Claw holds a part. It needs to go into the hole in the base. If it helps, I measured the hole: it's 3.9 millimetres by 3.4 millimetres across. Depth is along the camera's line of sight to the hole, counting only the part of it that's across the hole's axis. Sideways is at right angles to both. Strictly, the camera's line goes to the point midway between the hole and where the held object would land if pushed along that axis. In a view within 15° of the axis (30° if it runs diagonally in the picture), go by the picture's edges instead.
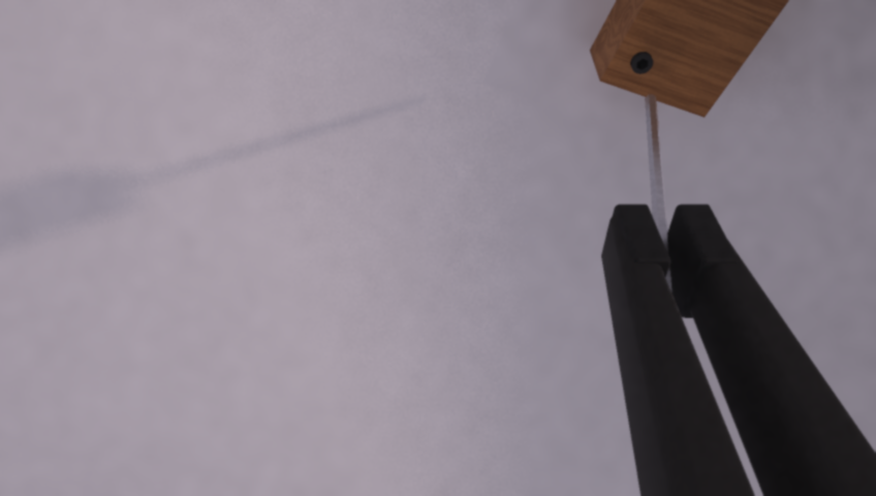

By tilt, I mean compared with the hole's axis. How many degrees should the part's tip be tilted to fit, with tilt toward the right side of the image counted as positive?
-9.0°
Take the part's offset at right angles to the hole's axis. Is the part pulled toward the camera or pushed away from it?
pushed
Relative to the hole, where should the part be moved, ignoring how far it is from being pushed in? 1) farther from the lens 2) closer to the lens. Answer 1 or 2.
2
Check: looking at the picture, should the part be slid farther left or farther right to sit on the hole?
Farther right
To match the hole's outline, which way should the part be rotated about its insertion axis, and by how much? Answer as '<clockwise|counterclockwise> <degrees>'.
clockwise 18.7
